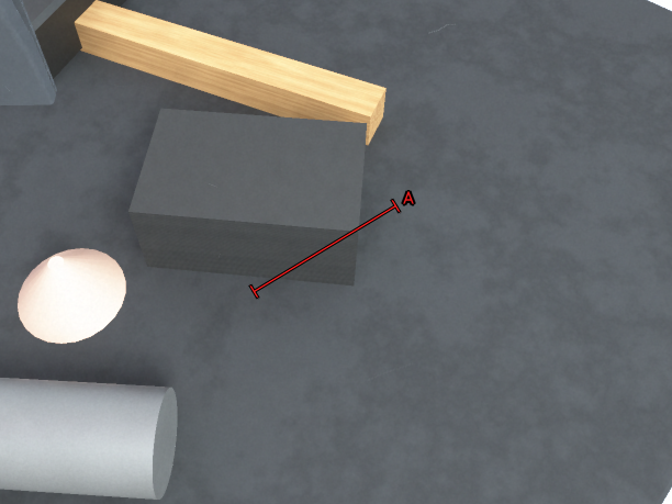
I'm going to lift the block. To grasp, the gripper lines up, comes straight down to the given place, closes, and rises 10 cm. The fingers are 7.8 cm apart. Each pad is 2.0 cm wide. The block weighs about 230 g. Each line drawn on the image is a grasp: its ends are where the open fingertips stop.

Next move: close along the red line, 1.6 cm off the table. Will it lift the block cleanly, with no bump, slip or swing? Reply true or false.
false
